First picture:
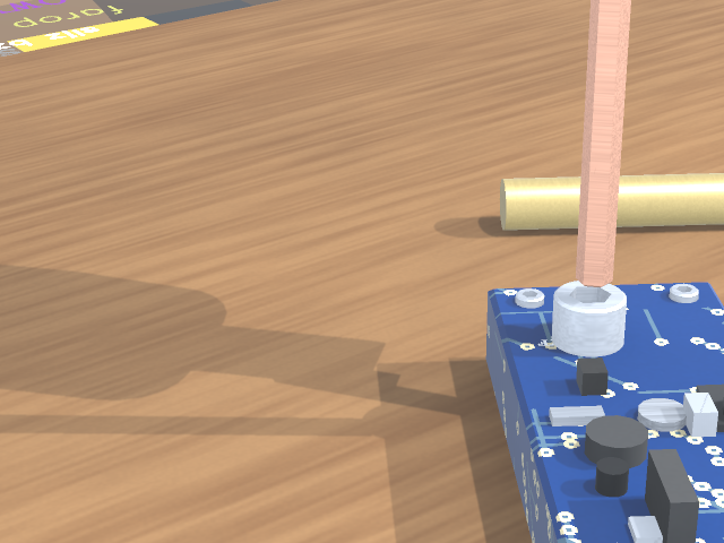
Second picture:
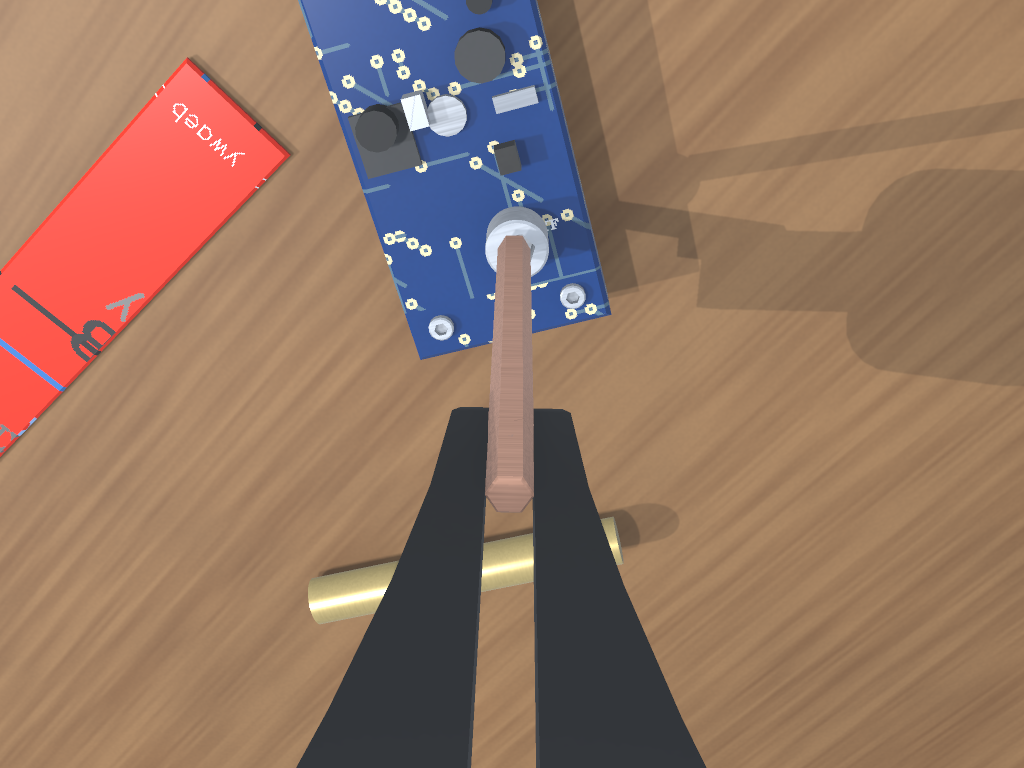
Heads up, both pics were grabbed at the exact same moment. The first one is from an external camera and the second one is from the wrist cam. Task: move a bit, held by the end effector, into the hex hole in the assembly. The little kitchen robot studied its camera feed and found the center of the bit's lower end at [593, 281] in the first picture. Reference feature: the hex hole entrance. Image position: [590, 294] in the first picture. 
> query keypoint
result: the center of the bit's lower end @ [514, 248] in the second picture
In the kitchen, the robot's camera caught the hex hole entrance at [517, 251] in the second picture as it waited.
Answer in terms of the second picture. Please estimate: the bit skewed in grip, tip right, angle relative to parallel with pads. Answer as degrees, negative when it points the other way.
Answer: 0
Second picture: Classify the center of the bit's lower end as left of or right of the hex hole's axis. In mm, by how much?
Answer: 0 mm
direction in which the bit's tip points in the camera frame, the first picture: [0.01, 0.91, 0.40]
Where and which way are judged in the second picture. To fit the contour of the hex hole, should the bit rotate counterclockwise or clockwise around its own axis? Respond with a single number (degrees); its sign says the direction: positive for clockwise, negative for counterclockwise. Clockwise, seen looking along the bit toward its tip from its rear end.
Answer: -16
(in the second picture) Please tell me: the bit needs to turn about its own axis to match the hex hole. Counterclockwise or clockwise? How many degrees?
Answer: counterclockwise, 16°
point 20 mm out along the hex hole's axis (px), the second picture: [516, 301]
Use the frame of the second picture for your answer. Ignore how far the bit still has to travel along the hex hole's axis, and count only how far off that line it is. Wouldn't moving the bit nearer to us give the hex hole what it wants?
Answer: No
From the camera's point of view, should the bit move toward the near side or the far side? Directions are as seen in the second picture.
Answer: Toward the far side.
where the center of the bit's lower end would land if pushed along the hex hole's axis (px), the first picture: [592, 299]
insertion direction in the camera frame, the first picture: [0.01, 0.90, 0.43]
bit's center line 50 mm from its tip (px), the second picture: [511, 414]
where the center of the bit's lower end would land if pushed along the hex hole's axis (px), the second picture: [514, 241]
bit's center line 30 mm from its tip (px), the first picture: [606, 66]
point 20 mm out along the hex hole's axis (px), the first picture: [598, 158]
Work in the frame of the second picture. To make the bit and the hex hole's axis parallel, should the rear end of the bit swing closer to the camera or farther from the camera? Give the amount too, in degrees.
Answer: closer, 2°
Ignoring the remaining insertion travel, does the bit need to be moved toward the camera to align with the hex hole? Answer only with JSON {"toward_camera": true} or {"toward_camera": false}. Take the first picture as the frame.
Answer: {"toward_camera": false}
